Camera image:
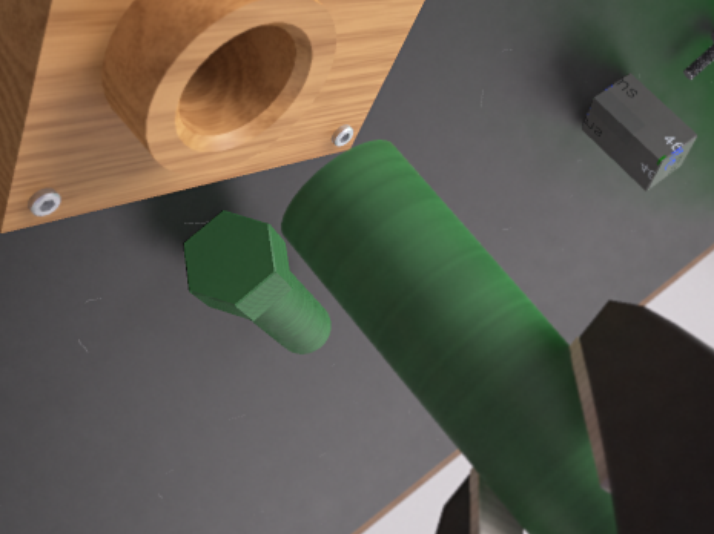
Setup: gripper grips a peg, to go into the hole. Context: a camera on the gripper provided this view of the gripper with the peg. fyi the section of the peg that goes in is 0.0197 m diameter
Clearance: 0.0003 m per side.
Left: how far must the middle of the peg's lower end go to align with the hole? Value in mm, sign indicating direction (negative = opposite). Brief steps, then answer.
Tip at (339, 191), hole at (246, 90)
Gap along the axis ≈ 21.6 mm
Pushed straight in, it lands at (246, 90)
Its miss has a component of 0.3 px right
Scale that way ≈ 6.95 px/mm
Offset = 0.3 / 6.95 = 0.0 mm
Answer: 0.0

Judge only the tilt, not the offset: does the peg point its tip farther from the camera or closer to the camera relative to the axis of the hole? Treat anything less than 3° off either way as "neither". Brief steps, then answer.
If it were straight, the peg would be seen about 65° from end-on
It's seen about 67° from end-on
Its tail end leans 67 - 65 = 2° farther from the camera, so its tip points closer to the camera
Answer: neither

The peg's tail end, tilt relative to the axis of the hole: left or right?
left

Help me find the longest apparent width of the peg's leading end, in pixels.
142 px

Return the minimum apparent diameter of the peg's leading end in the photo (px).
56 px

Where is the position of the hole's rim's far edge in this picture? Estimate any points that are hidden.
(271, 117)

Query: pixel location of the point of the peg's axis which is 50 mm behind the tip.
(579, 474)

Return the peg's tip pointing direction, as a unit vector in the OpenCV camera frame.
[-0.63, -0.74, 0.23]

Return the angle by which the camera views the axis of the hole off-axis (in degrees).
57°

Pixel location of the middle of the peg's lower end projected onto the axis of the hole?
(339, 191)
